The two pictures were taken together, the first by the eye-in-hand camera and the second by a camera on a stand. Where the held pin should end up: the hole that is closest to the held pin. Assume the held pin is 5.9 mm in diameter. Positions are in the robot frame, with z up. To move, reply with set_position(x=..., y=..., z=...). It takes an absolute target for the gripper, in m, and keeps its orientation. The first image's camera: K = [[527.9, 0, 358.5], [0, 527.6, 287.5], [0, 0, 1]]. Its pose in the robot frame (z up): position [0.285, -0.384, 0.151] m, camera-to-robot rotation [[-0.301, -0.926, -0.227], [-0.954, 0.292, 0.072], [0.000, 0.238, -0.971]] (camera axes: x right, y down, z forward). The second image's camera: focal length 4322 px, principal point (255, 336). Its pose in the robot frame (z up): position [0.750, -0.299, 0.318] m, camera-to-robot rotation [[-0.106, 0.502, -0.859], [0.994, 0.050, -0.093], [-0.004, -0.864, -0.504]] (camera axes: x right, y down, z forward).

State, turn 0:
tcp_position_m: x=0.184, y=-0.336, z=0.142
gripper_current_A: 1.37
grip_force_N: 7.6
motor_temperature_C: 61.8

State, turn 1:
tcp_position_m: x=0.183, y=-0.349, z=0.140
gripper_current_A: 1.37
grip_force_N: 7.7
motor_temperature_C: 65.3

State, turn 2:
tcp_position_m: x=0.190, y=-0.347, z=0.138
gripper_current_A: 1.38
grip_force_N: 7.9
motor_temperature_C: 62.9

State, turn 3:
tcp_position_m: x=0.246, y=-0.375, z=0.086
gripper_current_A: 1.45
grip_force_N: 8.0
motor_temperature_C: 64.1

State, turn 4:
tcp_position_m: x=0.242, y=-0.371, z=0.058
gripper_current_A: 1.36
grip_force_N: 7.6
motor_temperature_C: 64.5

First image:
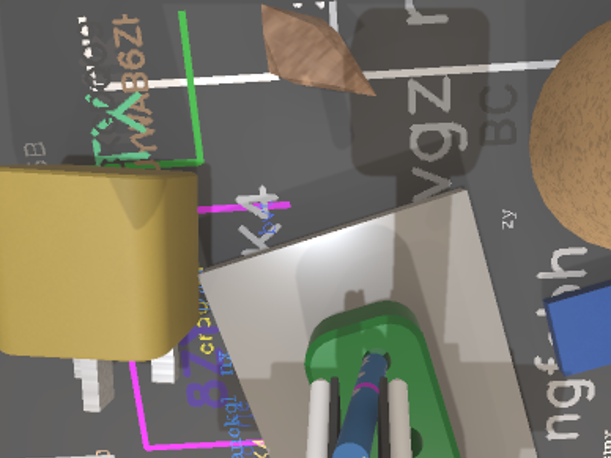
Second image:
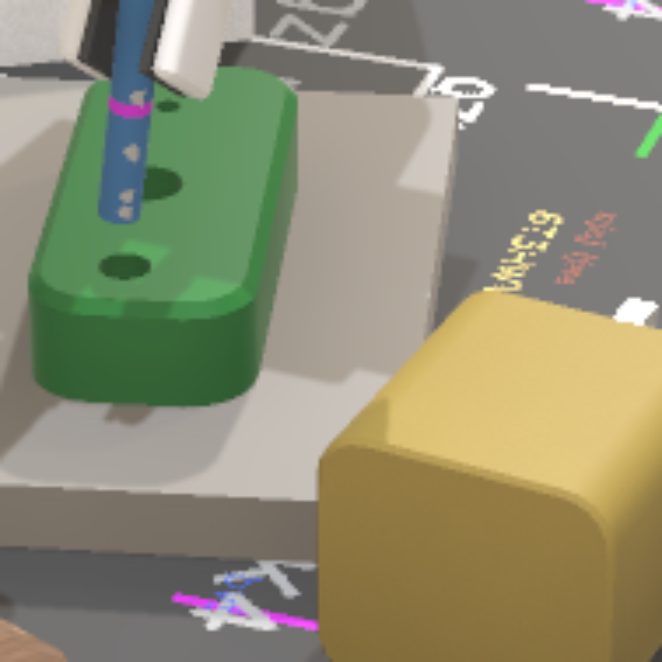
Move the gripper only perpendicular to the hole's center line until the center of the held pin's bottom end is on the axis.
set_position(x=0.239, y=-0.371, z=0.058)
